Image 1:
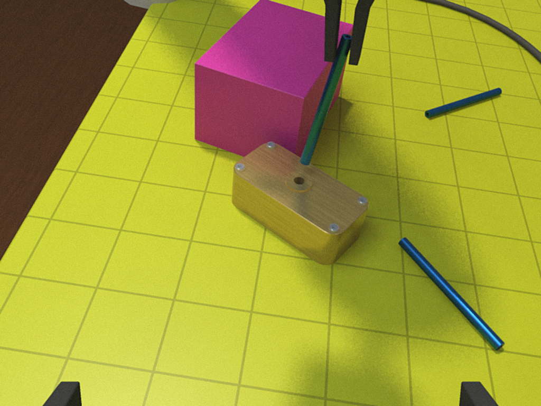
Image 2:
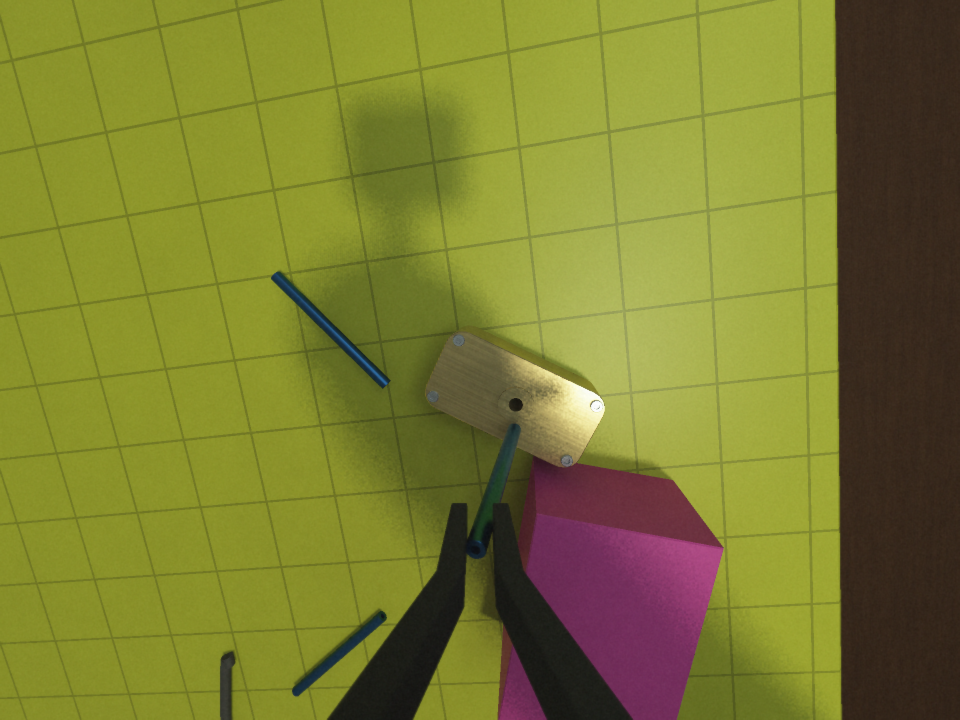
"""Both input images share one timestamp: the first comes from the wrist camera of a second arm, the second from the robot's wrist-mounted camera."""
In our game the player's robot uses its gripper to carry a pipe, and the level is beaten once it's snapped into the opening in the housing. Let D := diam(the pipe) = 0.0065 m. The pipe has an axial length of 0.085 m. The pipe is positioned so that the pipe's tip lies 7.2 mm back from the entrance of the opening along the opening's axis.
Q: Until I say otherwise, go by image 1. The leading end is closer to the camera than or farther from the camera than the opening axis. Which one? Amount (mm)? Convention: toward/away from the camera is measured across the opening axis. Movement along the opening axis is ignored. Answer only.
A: farther, 10.0 mm

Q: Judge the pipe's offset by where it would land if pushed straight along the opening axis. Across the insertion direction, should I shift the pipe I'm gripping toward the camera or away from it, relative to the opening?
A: I should shift it toward the camera.

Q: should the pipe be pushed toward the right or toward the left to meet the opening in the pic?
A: toward the left

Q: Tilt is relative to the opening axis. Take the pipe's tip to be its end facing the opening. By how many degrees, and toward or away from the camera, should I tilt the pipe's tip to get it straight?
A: 5 degrees, away from the camera.

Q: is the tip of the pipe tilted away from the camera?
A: no

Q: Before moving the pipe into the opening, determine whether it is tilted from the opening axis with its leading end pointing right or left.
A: left

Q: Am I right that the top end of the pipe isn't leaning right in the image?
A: No
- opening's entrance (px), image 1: (299, 180)
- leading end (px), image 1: (304, 162)
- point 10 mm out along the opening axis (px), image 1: (301, 168)
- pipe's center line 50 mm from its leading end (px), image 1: (328, 93)
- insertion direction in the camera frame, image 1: [-0.10, 0.69, 0.71]
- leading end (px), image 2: (514, 429)
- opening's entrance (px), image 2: (515, 404)
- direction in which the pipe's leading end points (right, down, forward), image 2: [0.21, -0.27, 0.94]
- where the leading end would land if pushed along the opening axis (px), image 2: (514, 424)
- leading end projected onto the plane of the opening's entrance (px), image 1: (303, 170)

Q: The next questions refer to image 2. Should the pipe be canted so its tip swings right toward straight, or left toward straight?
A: Left

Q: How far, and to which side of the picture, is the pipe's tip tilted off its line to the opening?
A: 6° to the right
